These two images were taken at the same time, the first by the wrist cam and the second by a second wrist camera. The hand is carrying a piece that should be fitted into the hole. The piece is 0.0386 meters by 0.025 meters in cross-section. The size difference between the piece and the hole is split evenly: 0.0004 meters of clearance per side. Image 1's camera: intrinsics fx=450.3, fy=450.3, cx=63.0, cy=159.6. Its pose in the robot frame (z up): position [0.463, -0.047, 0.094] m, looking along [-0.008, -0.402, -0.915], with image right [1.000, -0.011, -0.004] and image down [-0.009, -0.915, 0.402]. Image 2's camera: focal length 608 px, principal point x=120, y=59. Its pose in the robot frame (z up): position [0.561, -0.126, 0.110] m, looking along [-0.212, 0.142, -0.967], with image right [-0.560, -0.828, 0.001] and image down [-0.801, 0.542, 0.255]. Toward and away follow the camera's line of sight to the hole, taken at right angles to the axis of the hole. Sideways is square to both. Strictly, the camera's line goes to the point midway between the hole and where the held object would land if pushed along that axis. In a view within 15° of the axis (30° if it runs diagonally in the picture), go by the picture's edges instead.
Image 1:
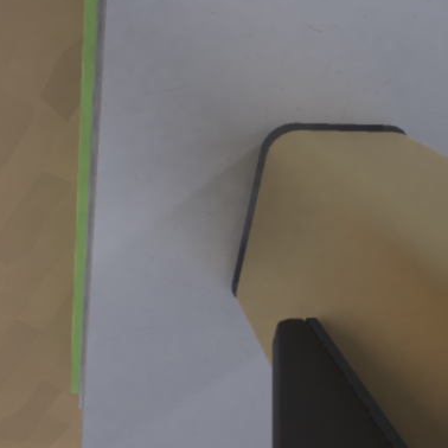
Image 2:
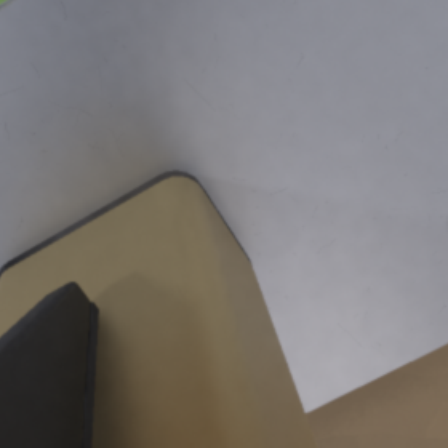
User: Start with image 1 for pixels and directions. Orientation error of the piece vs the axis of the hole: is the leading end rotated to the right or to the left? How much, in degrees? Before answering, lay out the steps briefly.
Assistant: Leading end at x=318, y=229
20 mm back along its center line: x=389, y=305
If it were straight, that would be at x=389, y=305
The difference has a component of 0.1 px to the right
At about 7.42 px/mm, that's 0.1 / 7.42 = 0.0 mm
Its rear end leans asin(0.0 / 20) = 0° that way
Final answer: 0°
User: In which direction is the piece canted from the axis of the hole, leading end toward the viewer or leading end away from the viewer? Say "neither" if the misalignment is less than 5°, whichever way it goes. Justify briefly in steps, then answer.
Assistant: If it were straight, the piece would be seen about 42° from end-on
It's seen about 43° from end-on
Its rear end leans 43 - 42 = 1° away from the viewer, so its leading end points toward the viewer
Final answer: neither
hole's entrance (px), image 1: x=313, y=222
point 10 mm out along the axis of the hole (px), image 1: x=343, y=254
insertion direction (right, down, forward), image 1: [0.00, -0.40, 0.92]
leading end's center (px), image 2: x=125, y=282
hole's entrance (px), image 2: x=123, y=277
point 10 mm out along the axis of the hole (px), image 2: x=124, y=316
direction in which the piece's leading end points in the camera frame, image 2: [0.00, -0.25, 0.97]
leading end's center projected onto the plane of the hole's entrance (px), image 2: x=125, y=276
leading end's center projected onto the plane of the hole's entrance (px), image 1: x=313, y=224
